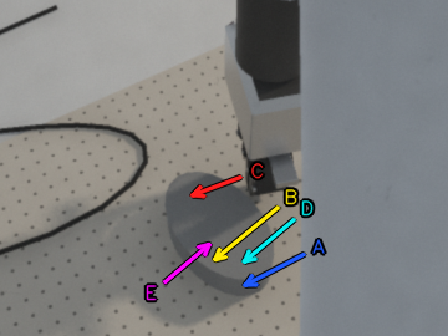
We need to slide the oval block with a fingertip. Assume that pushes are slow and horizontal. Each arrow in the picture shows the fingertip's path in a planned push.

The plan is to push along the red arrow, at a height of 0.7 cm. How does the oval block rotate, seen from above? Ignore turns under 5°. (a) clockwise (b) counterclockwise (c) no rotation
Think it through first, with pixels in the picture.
The push goes from (240, 177) to (192, 195).
In the picture, it goes mostly left.
The center of mass is at (218, 232). Projected to the push's height, it's at (218, 237).
The push's line passes above the center of mass.
Pushing left, above the center of mass, turns it counterclockwise.
Answer: b
